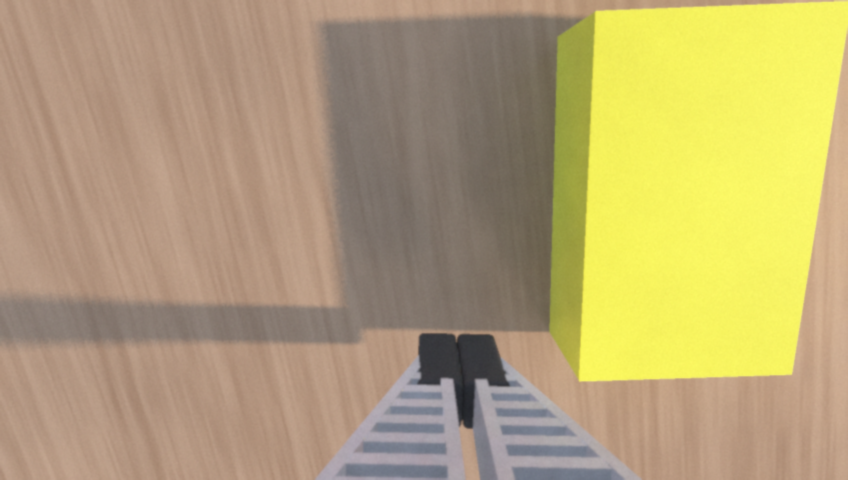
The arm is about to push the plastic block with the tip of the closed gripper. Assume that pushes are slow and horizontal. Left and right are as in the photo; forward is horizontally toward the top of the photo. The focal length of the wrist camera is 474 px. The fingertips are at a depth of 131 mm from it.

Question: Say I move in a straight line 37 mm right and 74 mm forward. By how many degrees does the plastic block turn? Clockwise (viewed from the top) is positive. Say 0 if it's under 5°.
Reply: 19
